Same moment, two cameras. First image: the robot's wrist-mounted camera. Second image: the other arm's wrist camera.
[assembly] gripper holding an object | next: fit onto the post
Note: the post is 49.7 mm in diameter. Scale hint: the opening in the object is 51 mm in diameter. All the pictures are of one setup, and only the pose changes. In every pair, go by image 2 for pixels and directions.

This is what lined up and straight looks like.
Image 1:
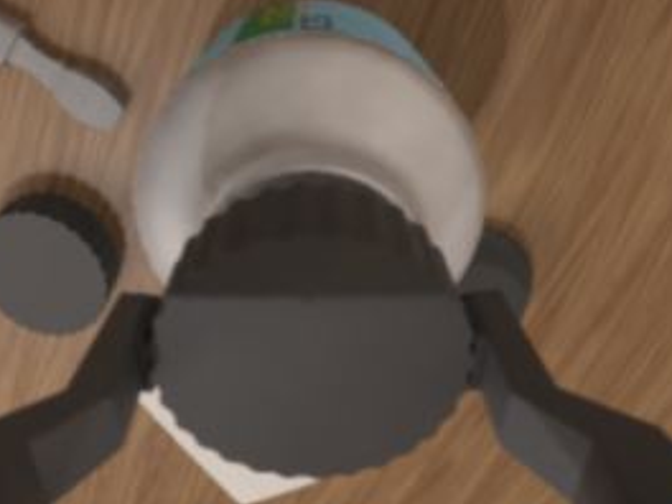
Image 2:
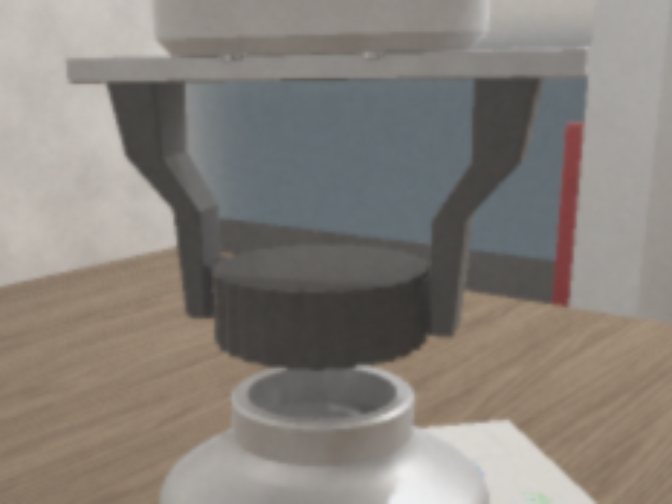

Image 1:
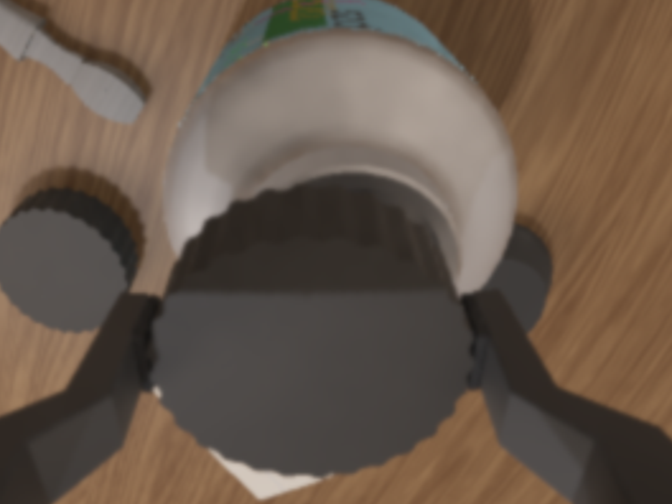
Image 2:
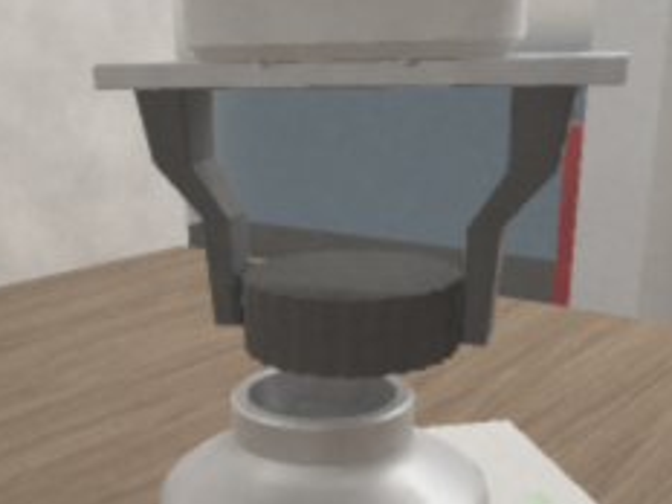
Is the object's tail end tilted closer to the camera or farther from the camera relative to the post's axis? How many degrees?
0°
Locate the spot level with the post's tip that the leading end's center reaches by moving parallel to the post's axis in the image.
x=351, y=393

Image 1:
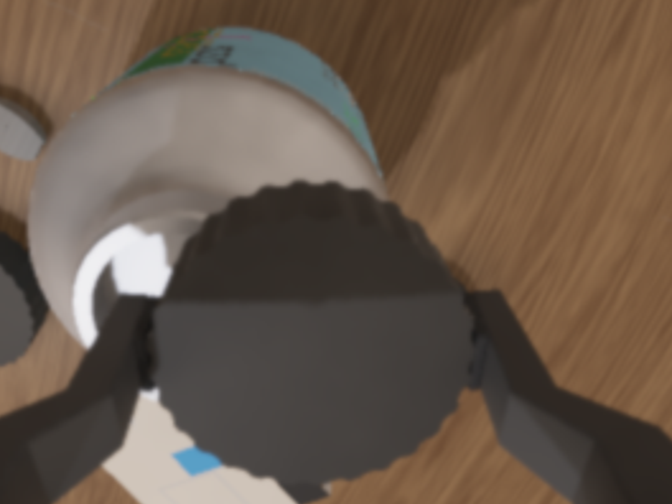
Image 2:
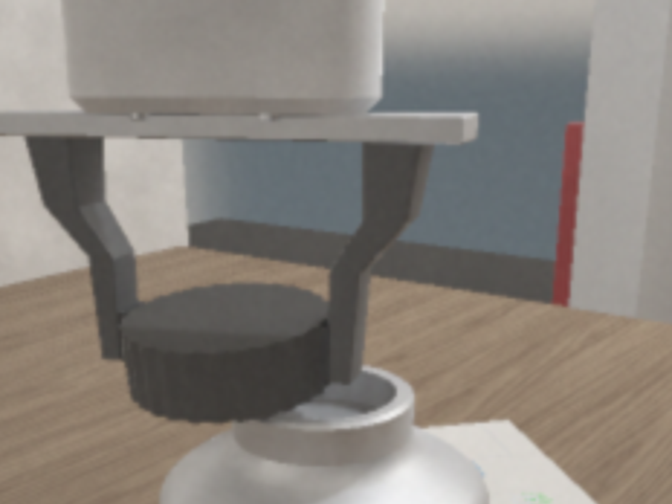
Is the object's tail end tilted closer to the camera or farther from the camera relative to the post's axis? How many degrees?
Closer, 4°
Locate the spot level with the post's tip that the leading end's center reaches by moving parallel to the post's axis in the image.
x=232, y=386
